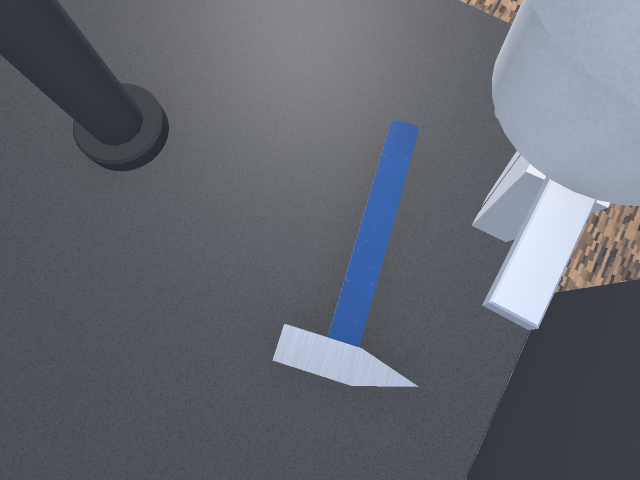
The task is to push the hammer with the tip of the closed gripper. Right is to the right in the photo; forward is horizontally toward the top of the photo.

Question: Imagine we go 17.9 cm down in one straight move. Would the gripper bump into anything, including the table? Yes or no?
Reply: No
